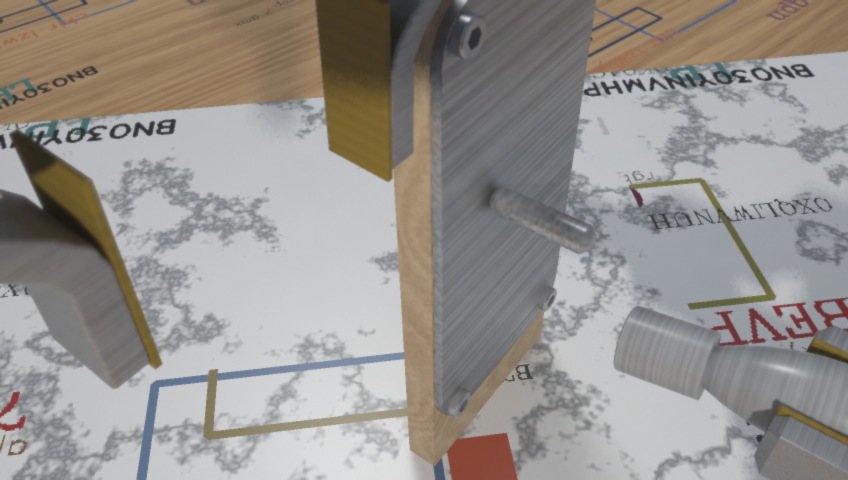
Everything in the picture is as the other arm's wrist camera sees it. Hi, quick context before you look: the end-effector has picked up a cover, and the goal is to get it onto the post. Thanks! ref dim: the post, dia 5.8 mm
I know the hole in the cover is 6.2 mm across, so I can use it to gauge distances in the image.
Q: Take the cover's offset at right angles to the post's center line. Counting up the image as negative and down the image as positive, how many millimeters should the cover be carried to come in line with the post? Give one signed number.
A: -13.1 mm

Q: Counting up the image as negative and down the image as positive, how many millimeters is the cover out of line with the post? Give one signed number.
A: +13.1 mm

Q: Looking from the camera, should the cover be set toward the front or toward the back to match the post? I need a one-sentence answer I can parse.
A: It should be set toward the front.

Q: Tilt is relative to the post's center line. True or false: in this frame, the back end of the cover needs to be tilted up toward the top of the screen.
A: False

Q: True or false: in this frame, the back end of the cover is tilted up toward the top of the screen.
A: True
